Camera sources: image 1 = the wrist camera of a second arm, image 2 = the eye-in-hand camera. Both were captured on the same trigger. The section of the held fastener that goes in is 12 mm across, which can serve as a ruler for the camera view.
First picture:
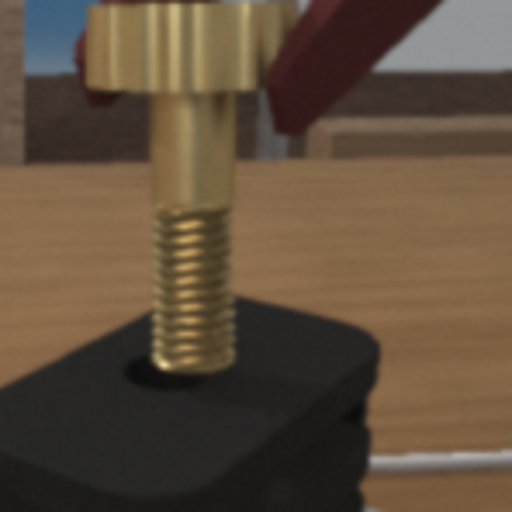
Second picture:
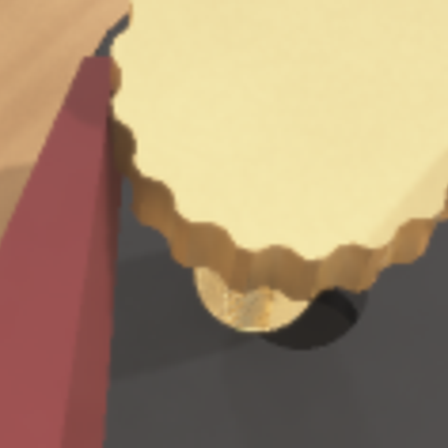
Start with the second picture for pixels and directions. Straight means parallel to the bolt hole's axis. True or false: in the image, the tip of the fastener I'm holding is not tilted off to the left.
False

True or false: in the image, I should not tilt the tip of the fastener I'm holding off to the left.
True

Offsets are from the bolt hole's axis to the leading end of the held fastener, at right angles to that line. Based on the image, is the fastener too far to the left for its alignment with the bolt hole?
Yes

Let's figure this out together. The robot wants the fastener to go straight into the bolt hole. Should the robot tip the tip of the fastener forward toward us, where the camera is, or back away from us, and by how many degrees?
Forward toward us, 4 degrees.

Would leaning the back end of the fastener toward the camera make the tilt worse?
Yes
